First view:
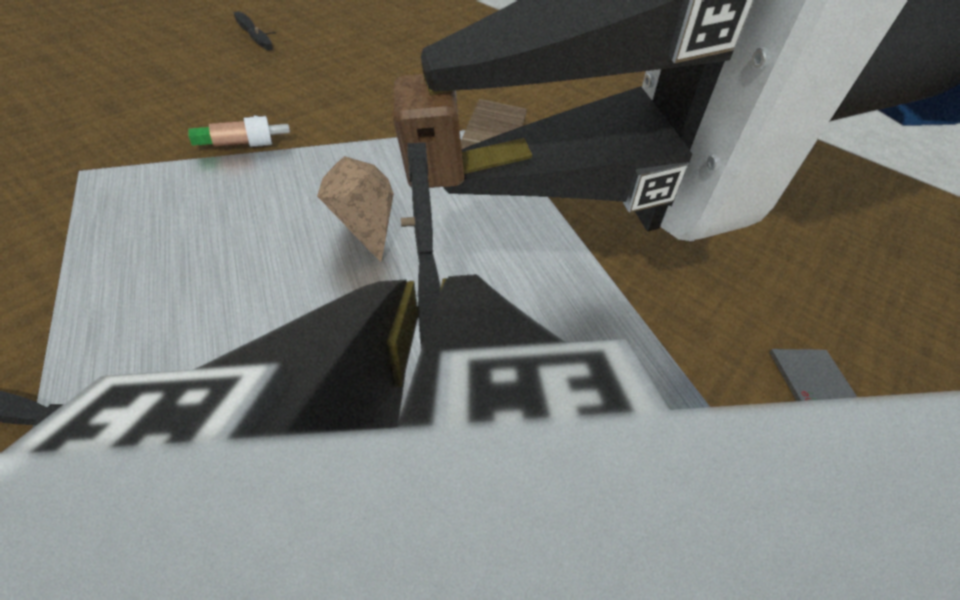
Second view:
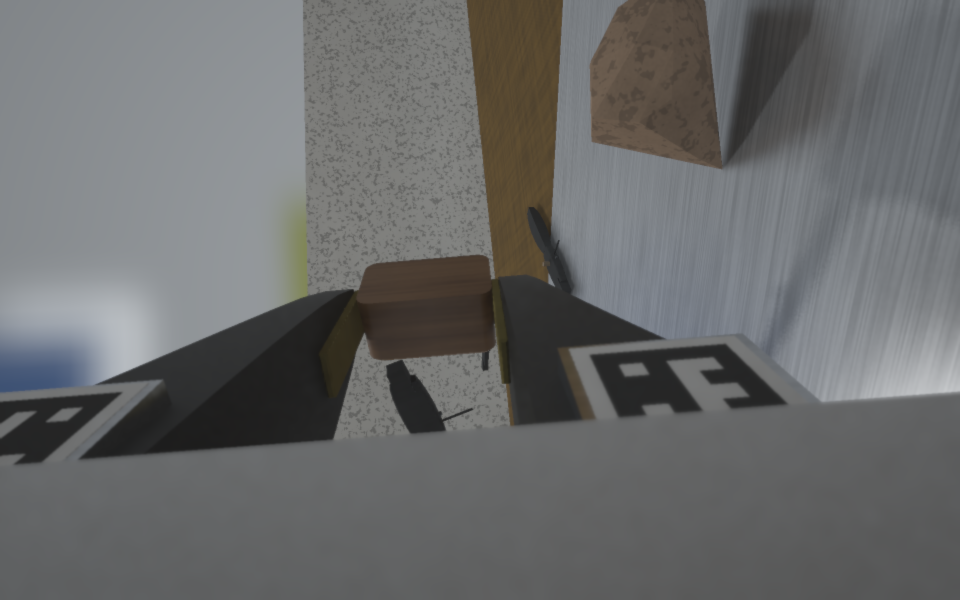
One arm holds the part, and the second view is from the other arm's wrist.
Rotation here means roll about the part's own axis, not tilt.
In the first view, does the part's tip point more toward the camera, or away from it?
away
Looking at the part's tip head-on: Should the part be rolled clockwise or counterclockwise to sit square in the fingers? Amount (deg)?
clockwise, 10°
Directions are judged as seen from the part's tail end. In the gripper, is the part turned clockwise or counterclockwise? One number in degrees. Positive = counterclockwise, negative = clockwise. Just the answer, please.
-10
